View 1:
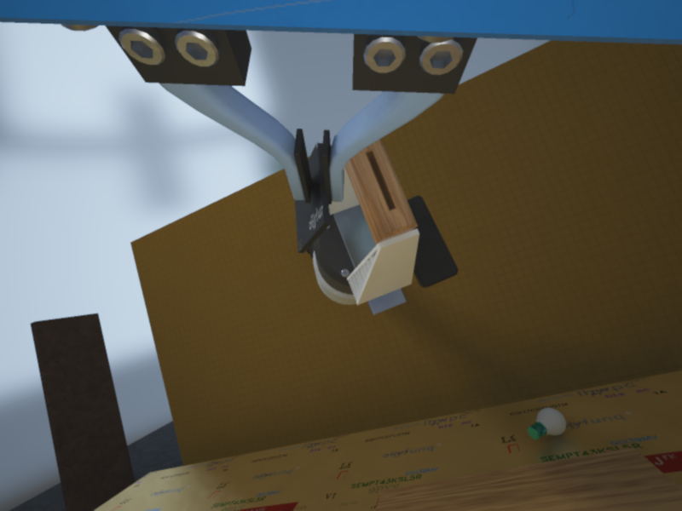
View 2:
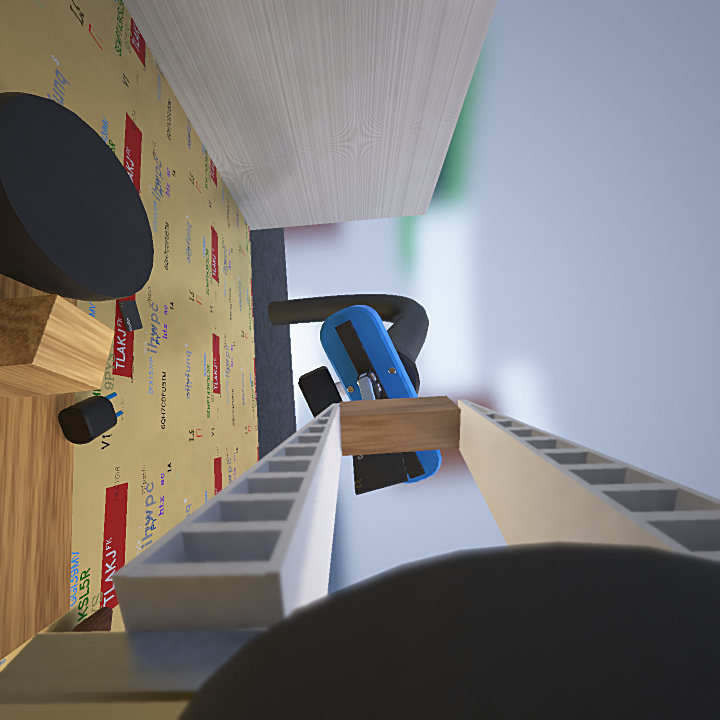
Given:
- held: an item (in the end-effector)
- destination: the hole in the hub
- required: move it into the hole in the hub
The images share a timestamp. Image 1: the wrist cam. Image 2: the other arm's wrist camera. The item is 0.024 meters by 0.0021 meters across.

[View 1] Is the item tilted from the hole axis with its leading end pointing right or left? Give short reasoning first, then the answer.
Leading end at (298, 220)
30 mm back along its center line: (321, 185)
If it were straight, that would be at (291, 193)
The difference has a component of 26.5 px right
At about 3.65 px/mm, that's 26.5 / 3.65 = 7.3 mm
Its back end leans asin(7.3 / 30) = 14° that way, so its leading end points left
Final answer: Left

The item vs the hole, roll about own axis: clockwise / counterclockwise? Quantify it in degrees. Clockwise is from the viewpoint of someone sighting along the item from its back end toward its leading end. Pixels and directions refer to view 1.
Clockwise, 17°

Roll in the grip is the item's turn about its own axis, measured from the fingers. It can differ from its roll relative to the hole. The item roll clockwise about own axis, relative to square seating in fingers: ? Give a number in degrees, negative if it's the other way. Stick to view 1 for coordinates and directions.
-9

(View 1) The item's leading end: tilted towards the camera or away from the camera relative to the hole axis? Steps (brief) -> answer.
If it were straight, the item would be seen about 14° from end-on
It's seen about 23° from end-on
Its back end leans 23 - 14 = 9° away from the camera, so its leading end points towards the camera
Final answer: Towards

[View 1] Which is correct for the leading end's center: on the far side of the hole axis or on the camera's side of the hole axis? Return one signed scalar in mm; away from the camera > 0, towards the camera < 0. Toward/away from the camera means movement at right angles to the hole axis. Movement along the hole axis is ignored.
-23.5

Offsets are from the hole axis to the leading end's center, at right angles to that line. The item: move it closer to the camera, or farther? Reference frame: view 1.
Farther

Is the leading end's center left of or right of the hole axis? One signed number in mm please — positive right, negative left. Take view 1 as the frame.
-27.0

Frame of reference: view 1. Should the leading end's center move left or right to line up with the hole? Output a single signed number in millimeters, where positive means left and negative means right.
-27.0
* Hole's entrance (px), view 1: (381, 179)
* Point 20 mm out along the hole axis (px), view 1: (392, 157)
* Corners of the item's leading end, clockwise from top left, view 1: (294, 189), (299, 190), (303, 253), (297, 253)
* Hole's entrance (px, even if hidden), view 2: (394, 413)
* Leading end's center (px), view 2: (381, 486)
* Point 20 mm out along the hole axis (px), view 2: (387, 397)
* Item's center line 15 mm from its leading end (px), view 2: (377, 460)
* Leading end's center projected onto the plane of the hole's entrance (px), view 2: (383, 492)
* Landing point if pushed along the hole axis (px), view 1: (299, 223)
